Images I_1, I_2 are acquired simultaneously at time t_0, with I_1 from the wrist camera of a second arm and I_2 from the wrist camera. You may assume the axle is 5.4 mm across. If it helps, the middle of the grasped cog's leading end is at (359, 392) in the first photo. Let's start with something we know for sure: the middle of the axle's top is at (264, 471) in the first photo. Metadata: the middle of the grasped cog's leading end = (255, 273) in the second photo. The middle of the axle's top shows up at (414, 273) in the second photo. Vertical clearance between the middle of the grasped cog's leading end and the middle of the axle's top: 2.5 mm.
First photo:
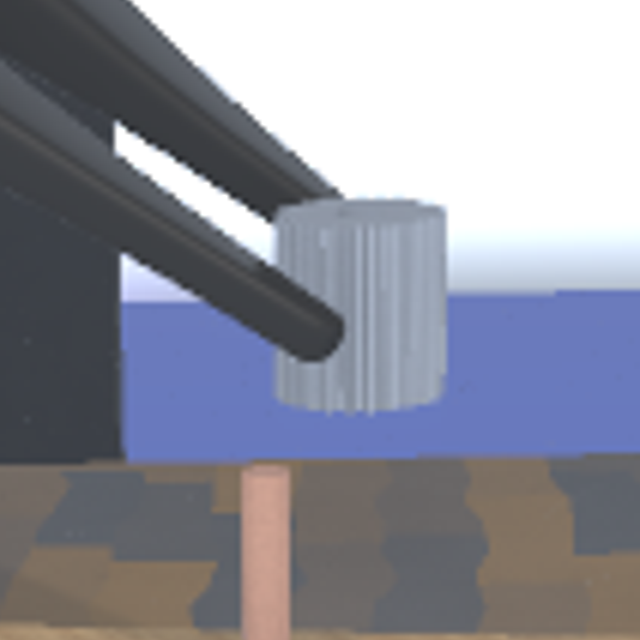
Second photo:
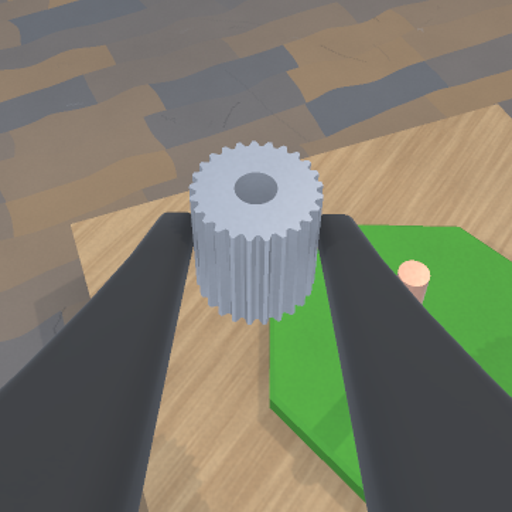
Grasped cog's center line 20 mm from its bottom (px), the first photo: (359, 223)
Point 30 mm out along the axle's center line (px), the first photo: (261, 201)
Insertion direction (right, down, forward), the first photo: [0.06, 0.93, 0.37]
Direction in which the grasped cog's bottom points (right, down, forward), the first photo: [0.06, 0.93, 0.37]
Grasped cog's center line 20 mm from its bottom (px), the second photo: (255, 194)
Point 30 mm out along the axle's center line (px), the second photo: (447, 149)
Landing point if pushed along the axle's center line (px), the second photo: (255, 282)
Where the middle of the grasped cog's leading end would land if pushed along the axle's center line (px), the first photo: (359, 413)

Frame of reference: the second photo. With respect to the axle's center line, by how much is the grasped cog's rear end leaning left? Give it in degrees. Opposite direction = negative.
0

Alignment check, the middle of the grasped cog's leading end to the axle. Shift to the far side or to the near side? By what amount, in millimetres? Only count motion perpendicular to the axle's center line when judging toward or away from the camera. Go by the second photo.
Far side, 7.3 mm

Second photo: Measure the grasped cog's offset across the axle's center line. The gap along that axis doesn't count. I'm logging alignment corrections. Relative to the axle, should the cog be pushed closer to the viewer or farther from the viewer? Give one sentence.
It should be pushed farther from the viewer.

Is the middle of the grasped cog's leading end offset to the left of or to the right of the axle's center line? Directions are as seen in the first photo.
Right
